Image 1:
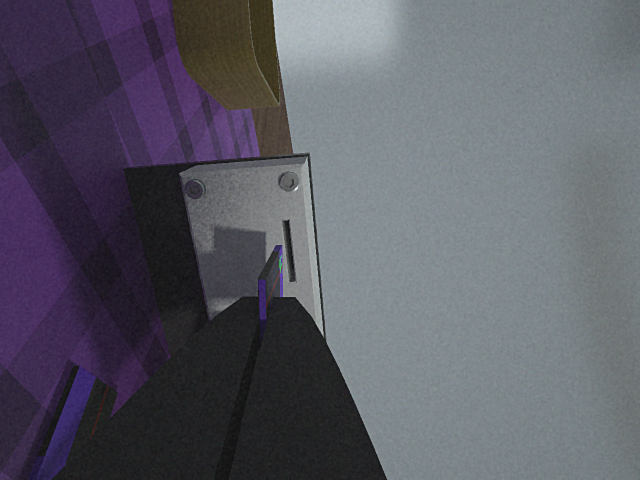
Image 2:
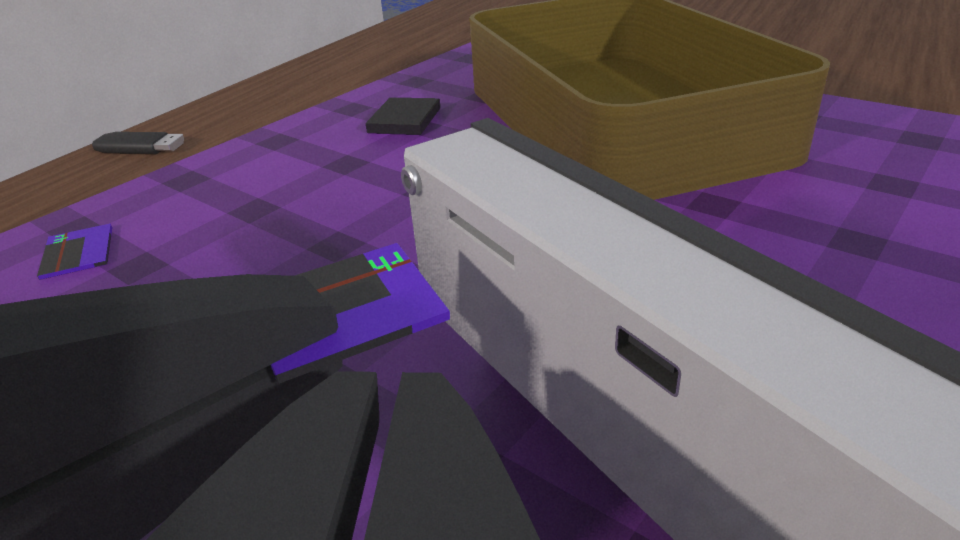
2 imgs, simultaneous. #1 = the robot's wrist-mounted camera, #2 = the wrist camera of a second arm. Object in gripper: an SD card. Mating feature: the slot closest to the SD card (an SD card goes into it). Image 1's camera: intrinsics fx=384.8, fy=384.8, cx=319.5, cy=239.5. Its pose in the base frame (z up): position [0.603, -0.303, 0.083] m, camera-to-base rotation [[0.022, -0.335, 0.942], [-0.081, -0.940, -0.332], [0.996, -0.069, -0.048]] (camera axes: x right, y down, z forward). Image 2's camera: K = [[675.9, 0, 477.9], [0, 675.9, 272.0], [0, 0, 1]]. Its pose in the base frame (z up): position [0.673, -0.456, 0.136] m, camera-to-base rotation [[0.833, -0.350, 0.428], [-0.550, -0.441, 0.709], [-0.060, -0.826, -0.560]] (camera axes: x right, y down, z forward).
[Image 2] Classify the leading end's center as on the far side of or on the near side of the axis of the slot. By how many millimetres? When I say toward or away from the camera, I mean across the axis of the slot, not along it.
1.7 mm to the near side
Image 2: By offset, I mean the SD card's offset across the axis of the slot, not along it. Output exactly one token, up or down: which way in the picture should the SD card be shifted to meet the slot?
up
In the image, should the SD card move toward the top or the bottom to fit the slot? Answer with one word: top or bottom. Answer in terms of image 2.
top
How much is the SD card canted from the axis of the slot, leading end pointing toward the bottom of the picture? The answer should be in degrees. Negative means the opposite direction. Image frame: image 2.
3
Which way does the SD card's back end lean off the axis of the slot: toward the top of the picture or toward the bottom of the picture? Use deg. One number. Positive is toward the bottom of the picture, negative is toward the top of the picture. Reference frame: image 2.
-3
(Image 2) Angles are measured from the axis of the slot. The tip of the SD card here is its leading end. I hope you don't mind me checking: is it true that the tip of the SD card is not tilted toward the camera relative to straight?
No
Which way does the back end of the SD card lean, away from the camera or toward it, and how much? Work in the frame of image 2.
Away from the camera, 4 degrees.
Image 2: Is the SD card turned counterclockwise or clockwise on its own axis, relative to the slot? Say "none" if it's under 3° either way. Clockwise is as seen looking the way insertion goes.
clockwise
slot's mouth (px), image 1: [288, 252]
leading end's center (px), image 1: [279, 279]
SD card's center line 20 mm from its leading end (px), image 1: [270, 304]
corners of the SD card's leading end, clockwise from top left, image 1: [276, 244], [282, 244], [283, 312], [277, 312]
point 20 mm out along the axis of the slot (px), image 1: [282, 275]
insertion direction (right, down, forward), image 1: [0.02, -0.33, 0.94]
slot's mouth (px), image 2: [478, 236]
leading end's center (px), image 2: [422, 278]
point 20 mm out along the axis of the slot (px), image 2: [391, 270]
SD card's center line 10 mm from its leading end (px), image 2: [374, 295]
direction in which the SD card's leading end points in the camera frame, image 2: [0.88, -0.31, 0.36]
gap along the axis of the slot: 15.4 mm
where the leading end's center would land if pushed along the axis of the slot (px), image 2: [488, 251]
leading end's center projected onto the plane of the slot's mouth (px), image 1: [284, 261]
